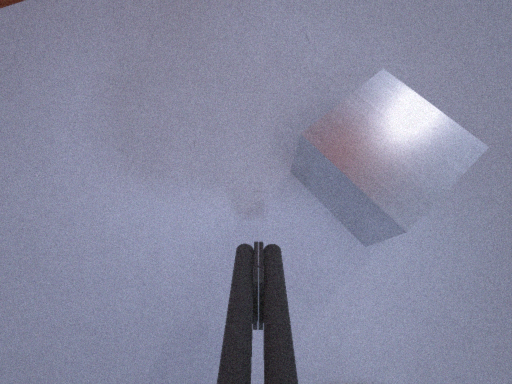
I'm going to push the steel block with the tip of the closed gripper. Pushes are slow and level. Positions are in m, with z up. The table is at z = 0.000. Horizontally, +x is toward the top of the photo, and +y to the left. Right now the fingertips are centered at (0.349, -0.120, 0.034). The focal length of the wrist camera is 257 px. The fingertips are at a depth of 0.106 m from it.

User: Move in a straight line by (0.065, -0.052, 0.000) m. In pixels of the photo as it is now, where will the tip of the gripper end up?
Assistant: (363, 128)

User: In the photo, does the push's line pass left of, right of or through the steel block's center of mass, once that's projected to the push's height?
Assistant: Left of it

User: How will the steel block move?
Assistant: It slides, and turns clockwise by about 35° (seen from above).
